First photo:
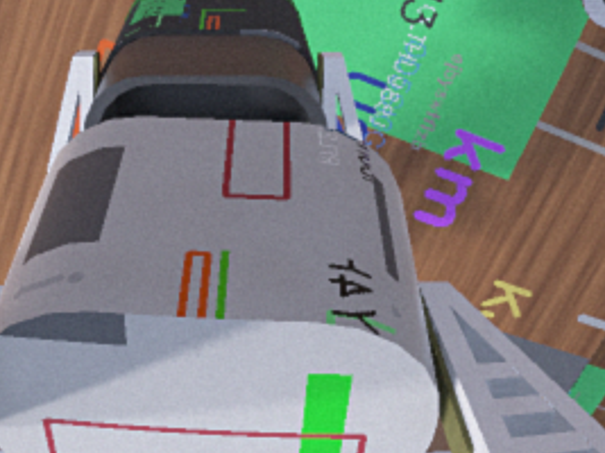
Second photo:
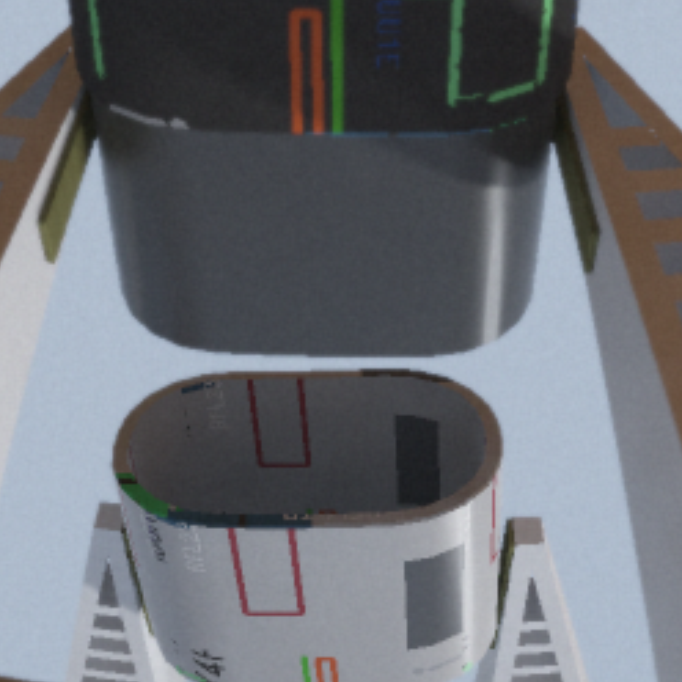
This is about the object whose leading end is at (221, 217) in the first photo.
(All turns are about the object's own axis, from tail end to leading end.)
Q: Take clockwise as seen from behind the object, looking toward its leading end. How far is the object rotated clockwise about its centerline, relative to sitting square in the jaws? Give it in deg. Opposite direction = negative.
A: 2
